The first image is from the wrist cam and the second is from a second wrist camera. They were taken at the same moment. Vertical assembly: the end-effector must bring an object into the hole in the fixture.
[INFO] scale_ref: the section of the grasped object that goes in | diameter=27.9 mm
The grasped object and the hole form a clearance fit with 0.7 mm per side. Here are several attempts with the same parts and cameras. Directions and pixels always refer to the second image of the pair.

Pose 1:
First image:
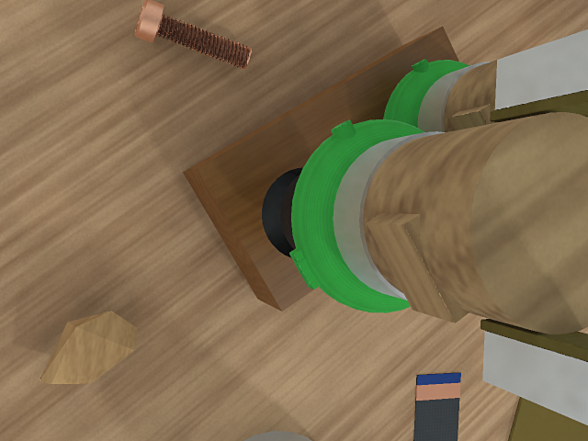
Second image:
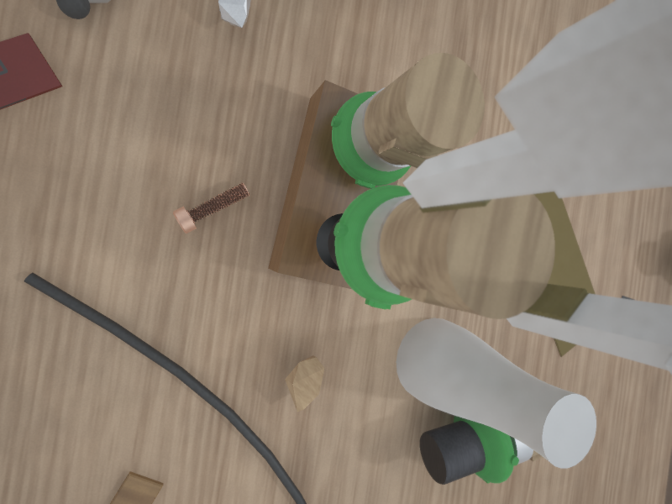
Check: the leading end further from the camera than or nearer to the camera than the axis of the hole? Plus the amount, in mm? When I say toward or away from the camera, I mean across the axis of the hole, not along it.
nearer, 0.5 mm
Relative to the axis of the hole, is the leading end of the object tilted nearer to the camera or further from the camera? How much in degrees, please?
0°
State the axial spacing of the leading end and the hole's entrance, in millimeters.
16.1 mm

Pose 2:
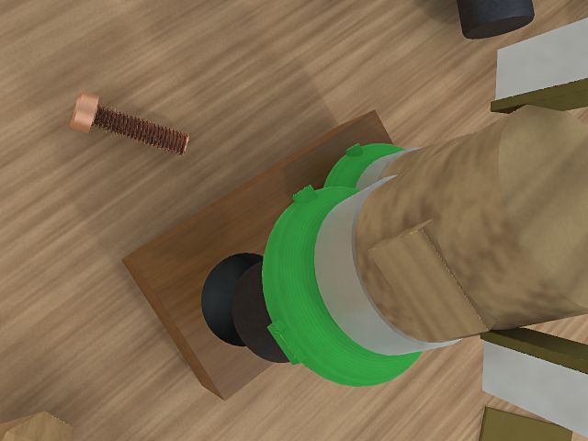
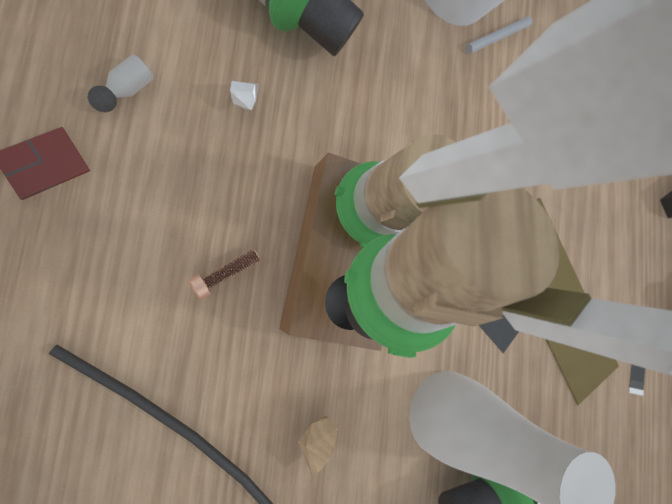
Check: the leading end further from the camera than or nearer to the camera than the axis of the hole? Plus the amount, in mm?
further, 0.9 mm
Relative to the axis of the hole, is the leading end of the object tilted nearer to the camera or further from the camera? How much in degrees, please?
further, 7°
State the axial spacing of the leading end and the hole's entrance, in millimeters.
27.0 mm

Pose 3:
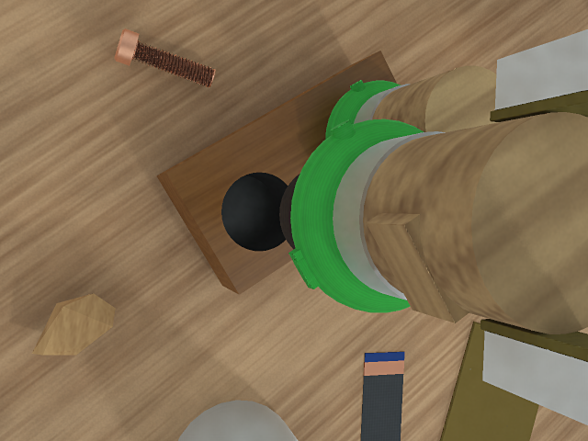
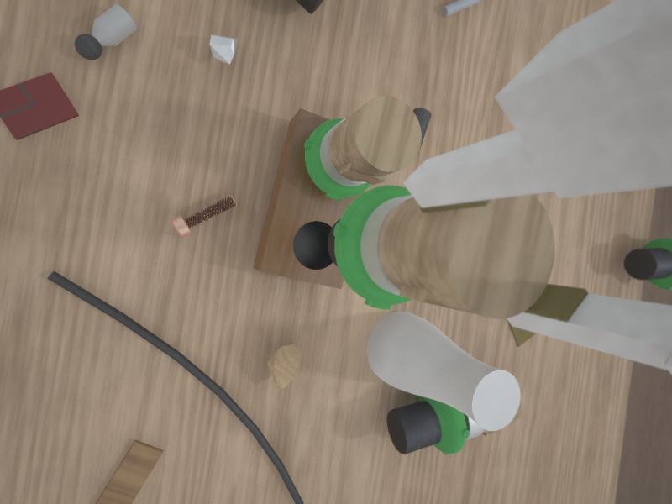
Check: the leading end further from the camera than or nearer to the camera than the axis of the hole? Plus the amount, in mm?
further, 1.9 mm
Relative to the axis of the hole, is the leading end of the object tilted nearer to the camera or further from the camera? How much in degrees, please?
0°
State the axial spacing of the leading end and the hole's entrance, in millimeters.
53.3 mm

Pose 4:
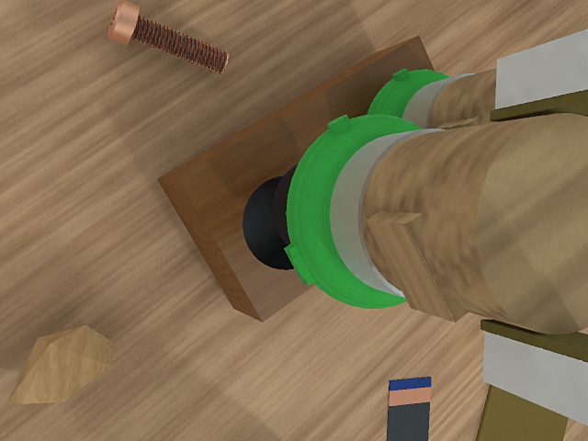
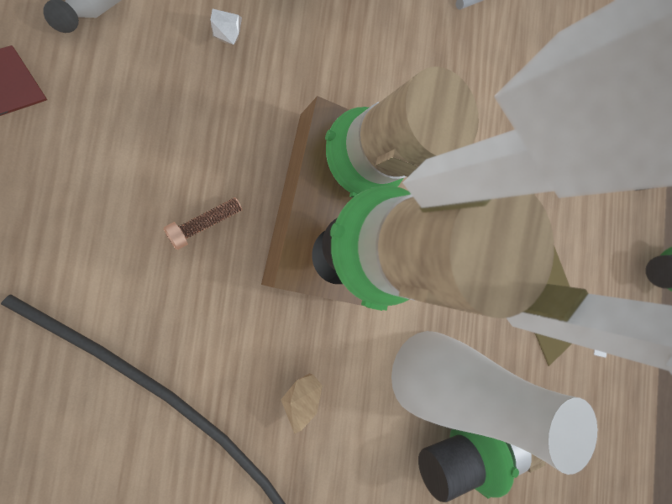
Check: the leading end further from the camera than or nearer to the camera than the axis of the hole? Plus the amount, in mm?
nearer, 1.8 mm
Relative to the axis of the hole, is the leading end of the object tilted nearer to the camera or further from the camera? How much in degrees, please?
further, 2°
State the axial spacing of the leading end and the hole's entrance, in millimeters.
15.9 mm
